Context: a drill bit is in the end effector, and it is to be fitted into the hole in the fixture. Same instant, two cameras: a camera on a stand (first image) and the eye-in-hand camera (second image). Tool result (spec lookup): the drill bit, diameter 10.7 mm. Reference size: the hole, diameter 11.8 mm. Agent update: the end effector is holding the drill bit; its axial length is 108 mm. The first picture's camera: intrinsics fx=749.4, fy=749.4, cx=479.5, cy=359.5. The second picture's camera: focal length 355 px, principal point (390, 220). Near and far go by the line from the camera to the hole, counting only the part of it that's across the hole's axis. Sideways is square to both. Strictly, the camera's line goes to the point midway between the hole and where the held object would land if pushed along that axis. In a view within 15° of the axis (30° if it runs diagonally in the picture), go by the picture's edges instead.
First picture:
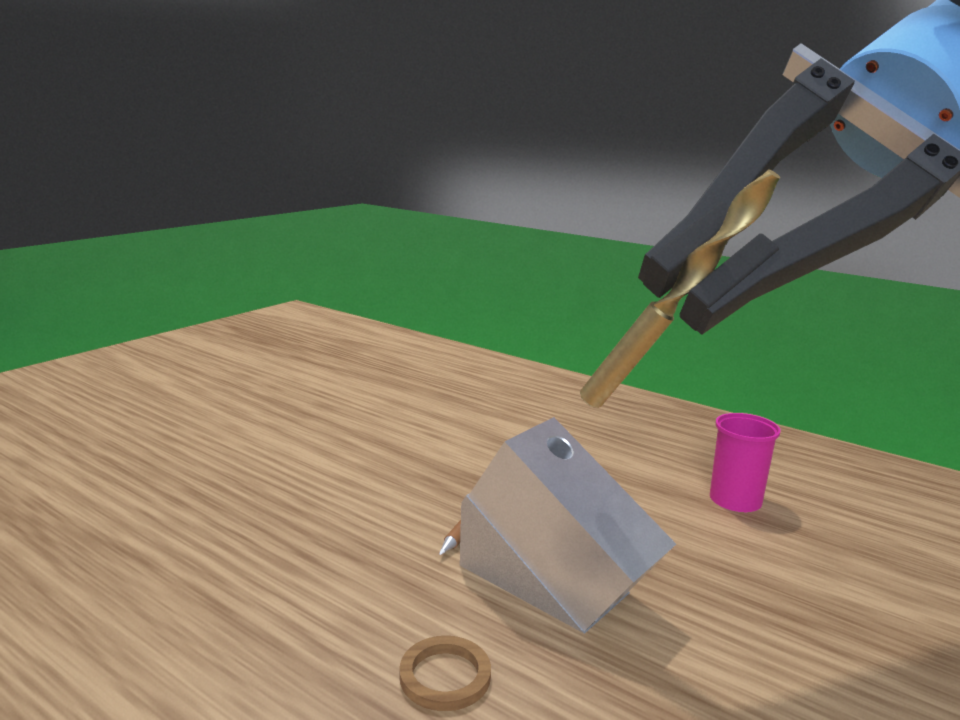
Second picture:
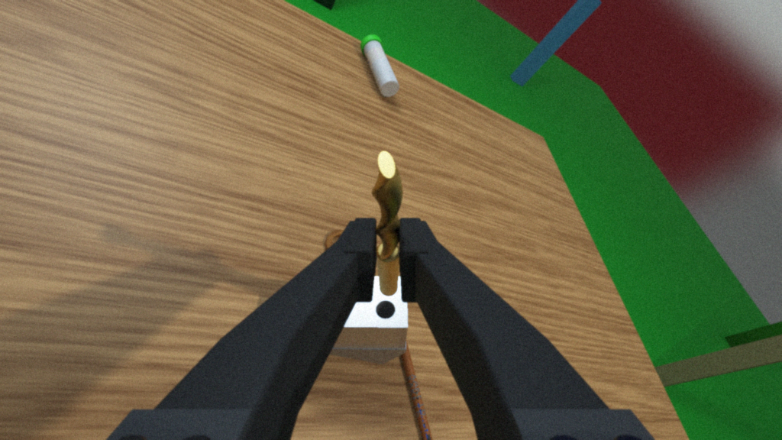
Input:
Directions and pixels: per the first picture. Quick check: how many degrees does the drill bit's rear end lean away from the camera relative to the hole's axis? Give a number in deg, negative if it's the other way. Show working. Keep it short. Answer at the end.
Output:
If it were straight, the drill bit would be seen about 56° from end-on
It's seen about 64° from end-on
Its rear end leans 64 - 56 = 8° away from the camera, so its leading end points towards the camera
Answer: 8

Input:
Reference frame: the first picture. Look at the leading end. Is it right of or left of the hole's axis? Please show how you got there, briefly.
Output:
Leading end at (589, 399), hole at (560, 447)
Gap along the axis ≈ 28.1 mm
Pushed straight in, it lands at (557, 444)
Its miss has a component of 4.4 px left
Scale that way ≈ 2.38 px/mm
Offset = 4.4 / 2.38 = 1.8 mm
Answer: Left

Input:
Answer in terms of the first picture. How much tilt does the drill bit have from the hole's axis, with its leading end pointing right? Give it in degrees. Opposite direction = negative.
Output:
-3
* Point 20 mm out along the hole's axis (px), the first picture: (583, 416)
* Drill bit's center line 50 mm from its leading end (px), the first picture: (665, 306)
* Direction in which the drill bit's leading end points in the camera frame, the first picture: [-0.50, 0.72, 0.48]
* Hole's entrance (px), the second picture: (385, 309)
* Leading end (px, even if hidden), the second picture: (388, 288)
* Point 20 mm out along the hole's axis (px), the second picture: (385, 294)
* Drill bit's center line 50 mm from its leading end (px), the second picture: (387, 249)
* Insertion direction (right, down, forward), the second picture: [-0.01, 0.62, 0.78]
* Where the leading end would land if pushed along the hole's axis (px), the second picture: (388, 309)

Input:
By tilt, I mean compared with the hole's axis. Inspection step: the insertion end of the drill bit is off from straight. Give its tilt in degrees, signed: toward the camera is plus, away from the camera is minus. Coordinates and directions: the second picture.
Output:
-8°

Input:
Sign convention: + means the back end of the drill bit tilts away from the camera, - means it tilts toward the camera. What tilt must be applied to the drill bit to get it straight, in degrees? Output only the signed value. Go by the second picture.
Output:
+8
